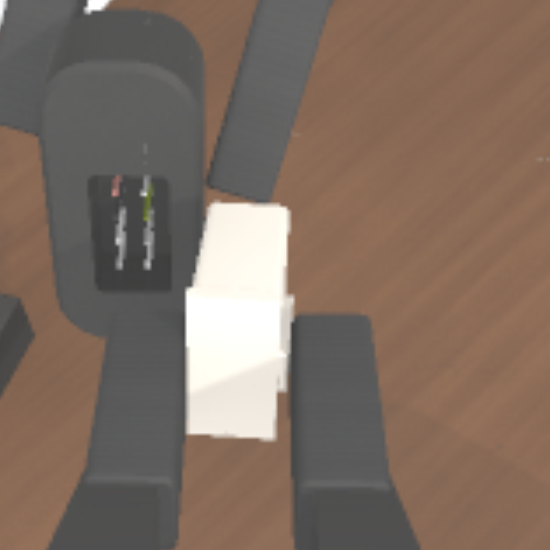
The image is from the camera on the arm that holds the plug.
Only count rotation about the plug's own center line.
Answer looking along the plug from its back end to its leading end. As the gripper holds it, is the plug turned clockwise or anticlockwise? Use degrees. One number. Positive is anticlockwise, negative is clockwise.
0
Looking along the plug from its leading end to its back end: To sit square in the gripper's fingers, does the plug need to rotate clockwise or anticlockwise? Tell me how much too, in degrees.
0 degrees
